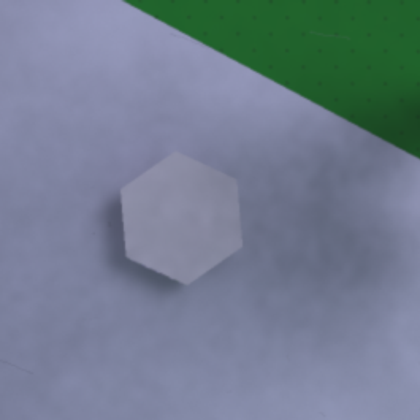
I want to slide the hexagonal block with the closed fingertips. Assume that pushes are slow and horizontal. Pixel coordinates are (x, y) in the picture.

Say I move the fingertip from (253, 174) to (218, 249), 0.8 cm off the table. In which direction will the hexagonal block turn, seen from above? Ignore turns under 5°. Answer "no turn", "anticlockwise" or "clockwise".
clockwise
